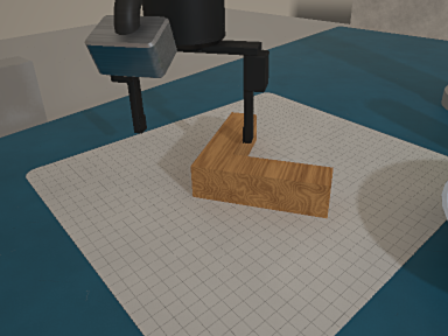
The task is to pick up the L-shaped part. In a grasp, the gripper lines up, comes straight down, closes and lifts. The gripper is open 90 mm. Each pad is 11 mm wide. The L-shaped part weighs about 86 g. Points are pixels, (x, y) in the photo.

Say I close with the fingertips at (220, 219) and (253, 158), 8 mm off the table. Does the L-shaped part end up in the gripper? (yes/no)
yes
